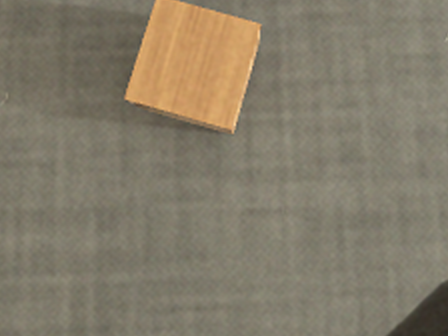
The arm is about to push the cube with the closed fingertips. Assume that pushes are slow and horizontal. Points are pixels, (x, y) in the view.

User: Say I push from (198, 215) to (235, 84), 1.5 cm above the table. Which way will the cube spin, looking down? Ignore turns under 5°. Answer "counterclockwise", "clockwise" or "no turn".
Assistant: counterclockwise
